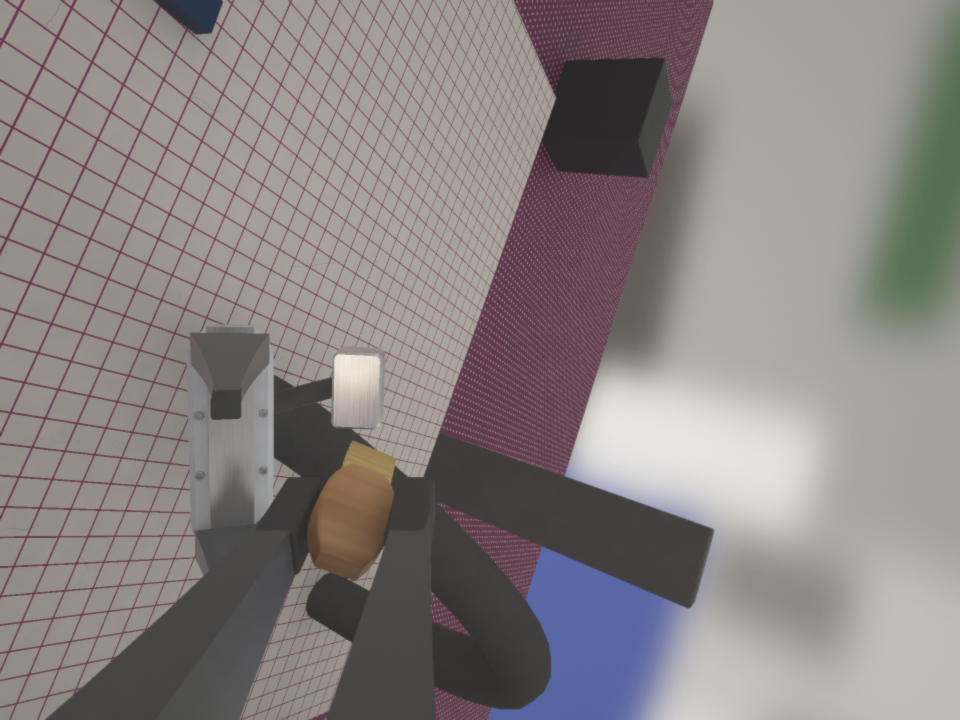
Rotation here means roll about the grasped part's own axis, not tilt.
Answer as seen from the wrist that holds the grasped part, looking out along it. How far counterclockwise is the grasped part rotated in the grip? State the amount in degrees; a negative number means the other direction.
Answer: -27
